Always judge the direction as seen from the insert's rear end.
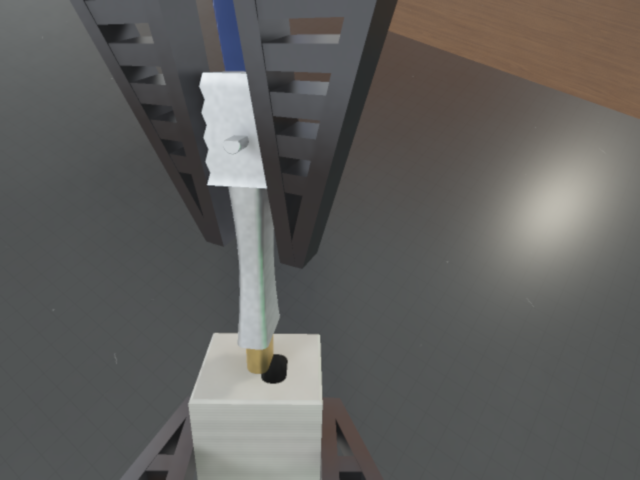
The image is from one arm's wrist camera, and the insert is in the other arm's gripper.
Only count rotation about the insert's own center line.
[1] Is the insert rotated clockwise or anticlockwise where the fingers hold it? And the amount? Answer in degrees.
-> 22° anticlockwise
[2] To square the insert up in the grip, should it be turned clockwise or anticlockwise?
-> clockwise
